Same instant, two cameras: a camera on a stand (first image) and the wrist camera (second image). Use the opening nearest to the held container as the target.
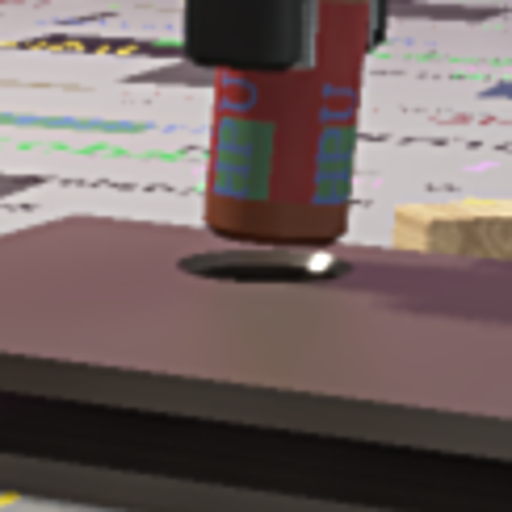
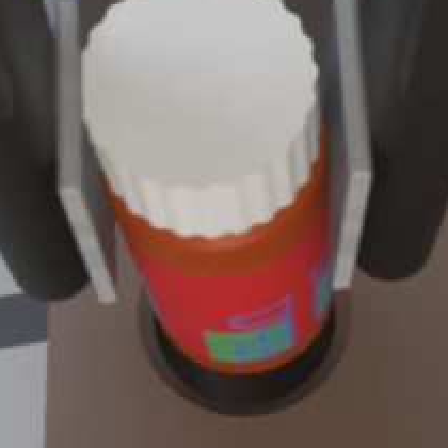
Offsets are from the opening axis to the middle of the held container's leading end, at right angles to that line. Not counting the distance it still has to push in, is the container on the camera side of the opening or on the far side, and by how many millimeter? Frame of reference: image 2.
On the far side, 1.3 mm.

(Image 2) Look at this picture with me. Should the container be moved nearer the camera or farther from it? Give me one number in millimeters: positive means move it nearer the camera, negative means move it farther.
+1.3 mm

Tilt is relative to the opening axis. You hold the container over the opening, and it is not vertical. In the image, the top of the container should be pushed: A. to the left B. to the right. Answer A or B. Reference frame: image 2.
B

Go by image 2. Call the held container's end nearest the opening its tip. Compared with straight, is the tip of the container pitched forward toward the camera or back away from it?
The tip is pitched forward toward the camera.

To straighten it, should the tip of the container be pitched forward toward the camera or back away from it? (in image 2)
The tip should be pitched back away from the camera.
